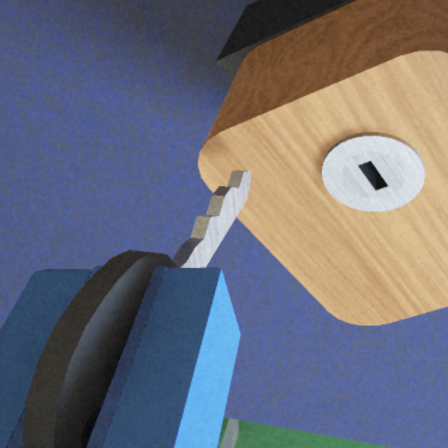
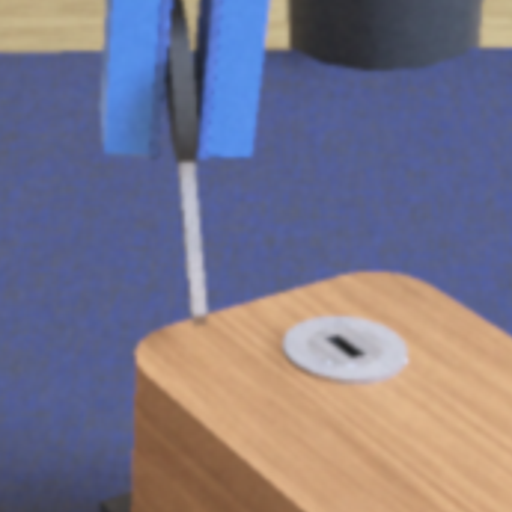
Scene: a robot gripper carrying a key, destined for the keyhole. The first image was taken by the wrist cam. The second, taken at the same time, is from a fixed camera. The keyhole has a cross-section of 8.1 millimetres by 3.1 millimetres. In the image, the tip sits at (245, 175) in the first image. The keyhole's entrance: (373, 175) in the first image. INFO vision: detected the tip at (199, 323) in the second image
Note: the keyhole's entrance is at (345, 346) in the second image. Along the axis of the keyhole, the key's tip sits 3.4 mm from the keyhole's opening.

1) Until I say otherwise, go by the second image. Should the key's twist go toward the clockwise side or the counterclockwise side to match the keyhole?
counterclockwise
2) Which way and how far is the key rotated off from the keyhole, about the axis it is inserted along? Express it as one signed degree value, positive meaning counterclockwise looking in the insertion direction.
-28°
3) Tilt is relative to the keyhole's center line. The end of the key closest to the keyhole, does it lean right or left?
It leans right.
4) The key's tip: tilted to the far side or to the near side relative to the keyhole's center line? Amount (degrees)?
8 degrees to the near side
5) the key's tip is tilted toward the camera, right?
yes
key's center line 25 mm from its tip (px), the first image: (186, 263)
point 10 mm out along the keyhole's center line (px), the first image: (371, 211)
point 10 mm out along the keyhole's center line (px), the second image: (350, 296)
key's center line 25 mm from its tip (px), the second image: (187, 185)
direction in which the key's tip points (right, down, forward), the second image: [0.09, 0.91, 0.41]
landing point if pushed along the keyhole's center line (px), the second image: (198, 340)
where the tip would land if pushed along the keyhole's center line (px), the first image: (249, 163)
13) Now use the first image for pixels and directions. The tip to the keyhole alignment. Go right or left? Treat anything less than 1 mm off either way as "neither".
right
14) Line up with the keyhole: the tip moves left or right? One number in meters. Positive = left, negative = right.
-0.0254
